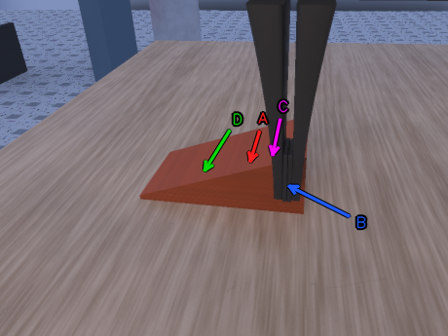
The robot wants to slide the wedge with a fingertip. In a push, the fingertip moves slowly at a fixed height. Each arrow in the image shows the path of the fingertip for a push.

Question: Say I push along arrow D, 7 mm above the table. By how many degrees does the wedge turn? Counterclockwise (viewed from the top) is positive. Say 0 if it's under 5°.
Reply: 32

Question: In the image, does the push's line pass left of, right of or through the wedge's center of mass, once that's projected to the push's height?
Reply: Left of it

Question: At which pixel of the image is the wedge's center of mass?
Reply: (249, 166)

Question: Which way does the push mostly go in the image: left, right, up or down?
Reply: down
